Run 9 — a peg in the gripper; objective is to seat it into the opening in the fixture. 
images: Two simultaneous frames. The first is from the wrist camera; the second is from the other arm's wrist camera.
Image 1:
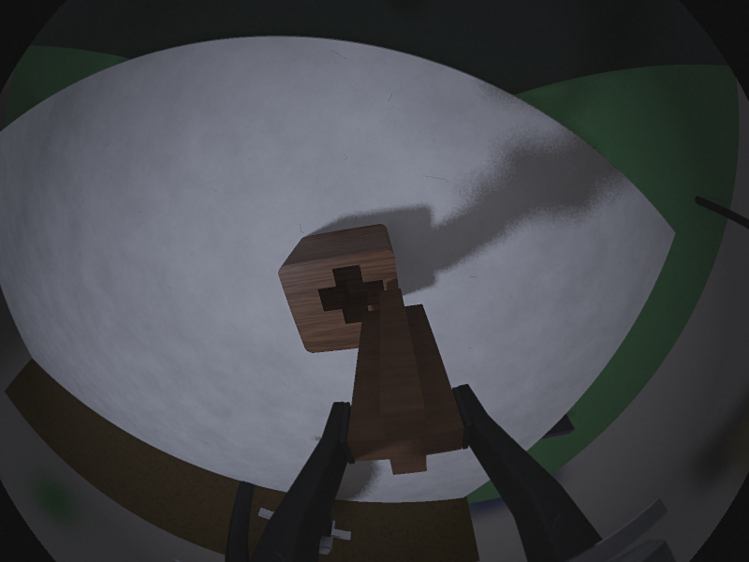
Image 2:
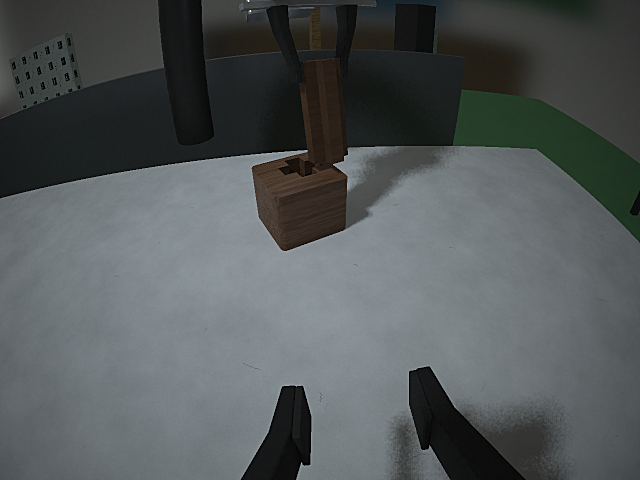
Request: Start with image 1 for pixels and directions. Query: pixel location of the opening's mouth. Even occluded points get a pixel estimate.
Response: (352, 296)
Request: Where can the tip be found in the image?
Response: (393, 316)
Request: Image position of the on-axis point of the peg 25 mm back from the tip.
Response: (396, 338)
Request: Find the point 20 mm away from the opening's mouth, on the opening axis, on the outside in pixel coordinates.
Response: (350, 314)
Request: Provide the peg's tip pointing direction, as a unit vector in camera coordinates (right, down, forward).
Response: [0.02, -0.35, 0.94]
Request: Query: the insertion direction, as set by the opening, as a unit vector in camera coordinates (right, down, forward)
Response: [-0.02, -0.47, 0.88]
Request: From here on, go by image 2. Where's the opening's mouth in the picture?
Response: (300, 166)
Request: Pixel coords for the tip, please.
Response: (328, 157)
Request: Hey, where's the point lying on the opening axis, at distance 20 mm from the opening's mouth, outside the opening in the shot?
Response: (299, 147)
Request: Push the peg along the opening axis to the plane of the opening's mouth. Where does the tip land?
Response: (328, 166)
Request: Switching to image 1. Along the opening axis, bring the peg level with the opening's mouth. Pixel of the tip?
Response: (392, 308)
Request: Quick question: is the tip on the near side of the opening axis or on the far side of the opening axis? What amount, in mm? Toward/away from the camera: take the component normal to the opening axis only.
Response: 10.4 mm to the far side
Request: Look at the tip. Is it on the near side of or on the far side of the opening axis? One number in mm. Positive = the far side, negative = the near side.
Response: 10.4
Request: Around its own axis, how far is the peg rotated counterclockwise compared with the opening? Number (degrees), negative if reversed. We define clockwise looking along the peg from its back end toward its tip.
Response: 0
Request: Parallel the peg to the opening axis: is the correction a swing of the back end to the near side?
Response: No
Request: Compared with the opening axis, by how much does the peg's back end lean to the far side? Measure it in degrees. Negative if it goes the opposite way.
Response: -8
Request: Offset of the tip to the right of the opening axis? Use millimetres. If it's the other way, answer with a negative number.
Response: 24.7
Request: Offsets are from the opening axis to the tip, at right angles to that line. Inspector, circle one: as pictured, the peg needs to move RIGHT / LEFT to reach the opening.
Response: Left
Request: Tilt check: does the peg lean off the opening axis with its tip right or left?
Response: Right
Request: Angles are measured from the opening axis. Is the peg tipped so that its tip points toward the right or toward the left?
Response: Its tip points toward the right.
